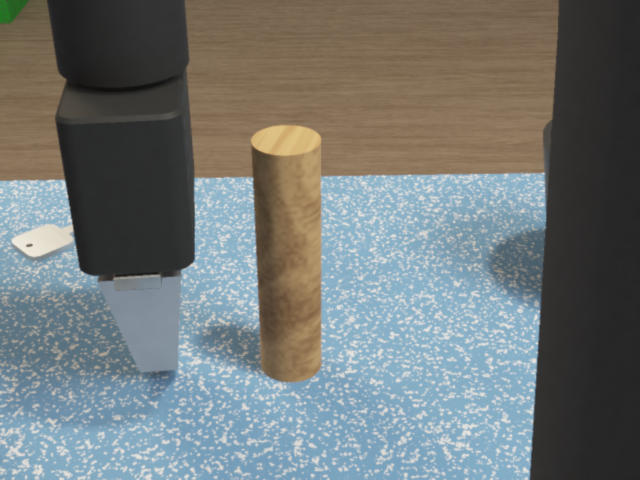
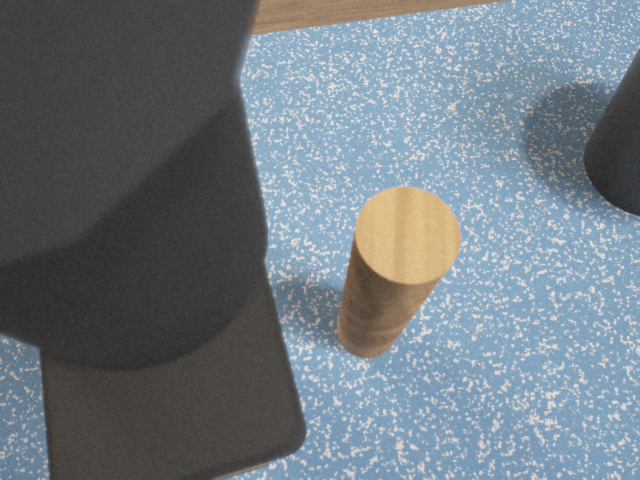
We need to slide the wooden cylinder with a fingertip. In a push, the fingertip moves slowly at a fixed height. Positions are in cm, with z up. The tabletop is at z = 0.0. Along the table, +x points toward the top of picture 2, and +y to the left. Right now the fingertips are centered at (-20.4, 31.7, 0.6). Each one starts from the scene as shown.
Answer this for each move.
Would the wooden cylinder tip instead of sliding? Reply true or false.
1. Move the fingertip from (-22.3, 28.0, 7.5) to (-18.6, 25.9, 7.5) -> true
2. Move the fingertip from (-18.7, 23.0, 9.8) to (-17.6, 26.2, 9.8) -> true
